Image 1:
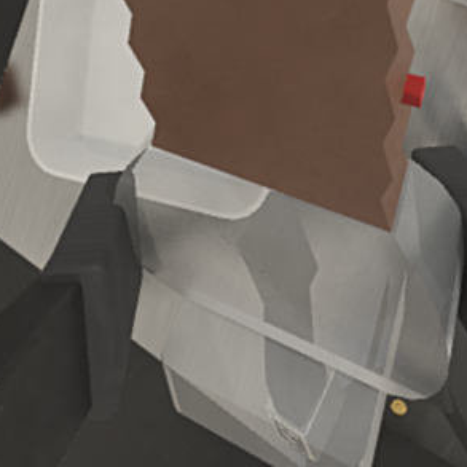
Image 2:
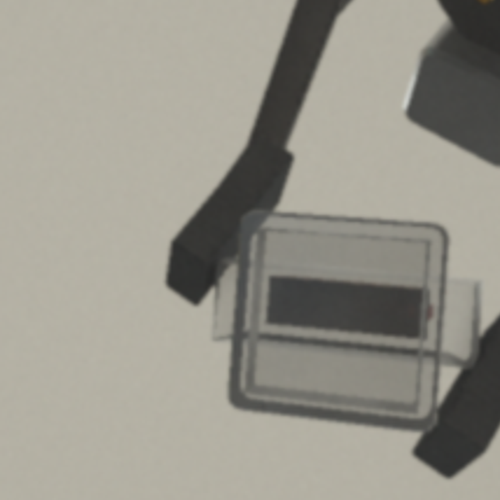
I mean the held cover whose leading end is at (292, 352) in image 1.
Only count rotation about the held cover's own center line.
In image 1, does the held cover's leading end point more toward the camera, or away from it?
Away
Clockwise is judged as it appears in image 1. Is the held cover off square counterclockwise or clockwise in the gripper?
Clockwise
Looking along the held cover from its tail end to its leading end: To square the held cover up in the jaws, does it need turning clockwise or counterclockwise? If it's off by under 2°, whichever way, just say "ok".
Counterclockwise
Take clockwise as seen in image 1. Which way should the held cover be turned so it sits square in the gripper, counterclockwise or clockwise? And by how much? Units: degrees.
28° counterclockwise
